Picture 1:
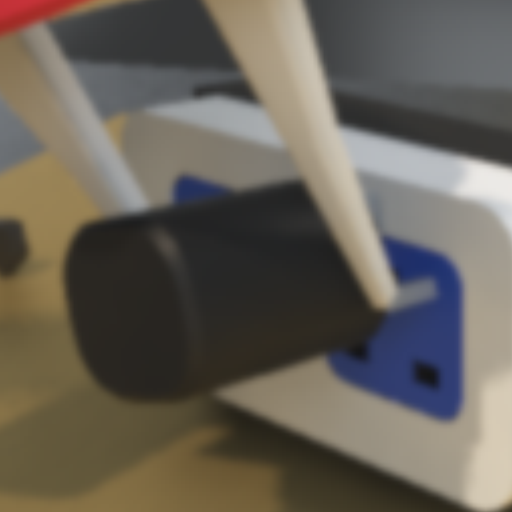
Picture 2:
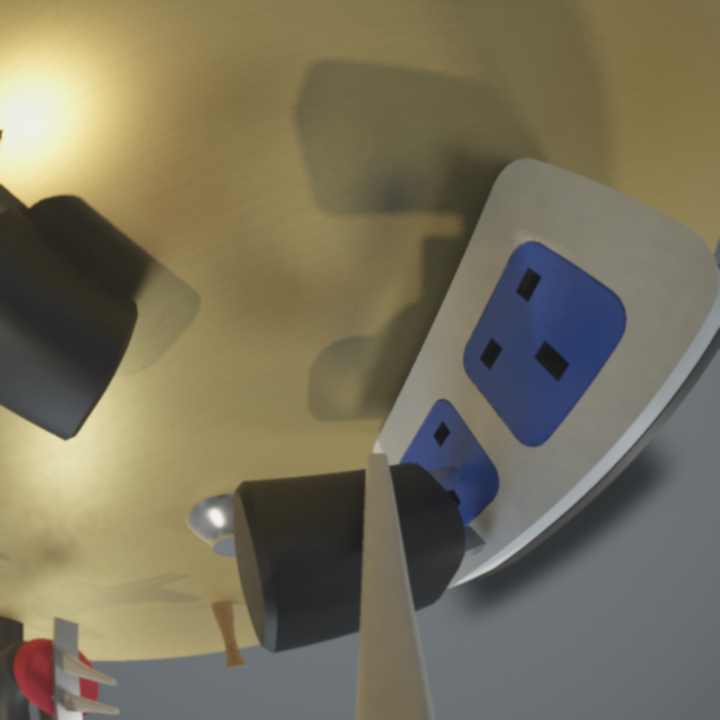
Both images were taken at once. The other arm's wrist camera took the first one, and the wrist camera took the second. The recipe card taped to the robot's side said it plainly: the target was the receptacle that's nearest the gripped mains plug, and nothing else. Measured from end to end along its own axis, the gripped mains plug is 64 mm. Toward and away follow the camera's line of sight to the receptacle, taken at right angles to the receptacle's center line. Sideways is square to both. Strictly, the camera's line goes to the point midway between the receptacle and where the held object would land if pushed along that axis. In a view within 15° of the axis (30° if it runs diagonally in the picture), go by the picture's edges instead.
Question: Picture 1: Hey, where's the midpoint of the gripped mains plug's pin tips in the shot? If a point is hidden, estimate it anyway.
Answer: [383, 245]

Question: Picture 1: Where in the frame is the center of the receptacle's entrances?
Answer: [390, 320]

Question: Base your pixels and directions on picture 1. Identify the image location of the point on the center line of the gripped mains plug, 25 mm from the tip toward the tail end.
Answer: [291, 269]

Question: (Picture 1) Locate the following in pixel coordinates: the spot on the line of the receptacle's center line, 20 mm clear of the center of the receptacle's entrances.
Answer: [320, 345]

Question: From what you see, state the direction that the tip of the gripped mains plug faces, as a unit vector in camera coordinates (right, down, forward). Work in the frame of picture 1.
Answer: [0.66, -0.20, 0.73]

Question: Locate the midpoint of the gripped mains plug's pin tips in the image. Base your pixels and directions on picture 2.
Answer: [461, 522]

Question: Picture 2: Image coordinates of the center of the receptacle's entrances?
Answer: [440, 476]

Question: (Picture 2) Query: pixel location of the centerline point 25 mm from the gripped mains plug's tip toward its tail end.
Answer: [393, 543]

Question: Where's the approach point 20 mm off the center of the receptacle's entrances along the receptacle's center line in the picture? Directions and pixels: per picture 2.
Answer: [388, 486]

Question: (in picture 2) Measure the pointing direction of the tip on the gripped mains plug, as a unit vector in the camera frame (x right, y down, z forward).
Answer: [0.88, 0.03, 0.47]

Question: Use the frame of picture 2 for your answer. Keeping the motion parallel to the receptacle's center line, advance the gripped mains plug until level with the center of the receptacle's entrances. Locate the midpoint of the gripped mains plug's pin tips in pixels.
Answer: [465, 520]

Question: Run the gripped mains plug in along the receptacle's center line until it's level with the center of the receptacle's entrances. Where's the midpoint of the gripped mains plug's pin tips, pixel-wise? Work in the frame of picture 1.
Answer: [389, 243]

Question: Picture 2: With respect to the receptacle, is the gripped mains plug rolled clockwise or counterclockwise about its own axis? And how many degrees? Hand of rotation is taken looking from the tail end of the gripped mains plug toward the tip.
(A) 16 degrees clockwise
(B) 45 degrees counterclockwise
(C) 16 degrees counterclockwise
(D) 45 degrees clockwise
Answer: C

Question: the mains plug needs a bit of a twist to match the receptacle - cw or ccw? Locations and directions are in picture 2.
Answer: cw

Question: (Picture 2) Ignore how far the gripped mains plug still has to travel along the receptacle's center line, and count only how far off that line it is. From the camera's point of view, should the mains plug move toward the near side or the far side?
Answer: Toward the far side.

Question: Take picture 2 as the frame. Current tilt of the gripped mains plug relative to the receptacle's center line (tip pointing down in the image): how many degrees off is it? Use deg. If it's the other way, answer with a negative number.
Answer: -1

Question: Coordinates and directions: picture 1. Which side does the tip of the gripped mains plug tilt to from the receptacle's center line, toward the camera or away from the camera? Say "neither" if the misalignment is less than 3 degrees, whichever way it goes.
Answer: neither
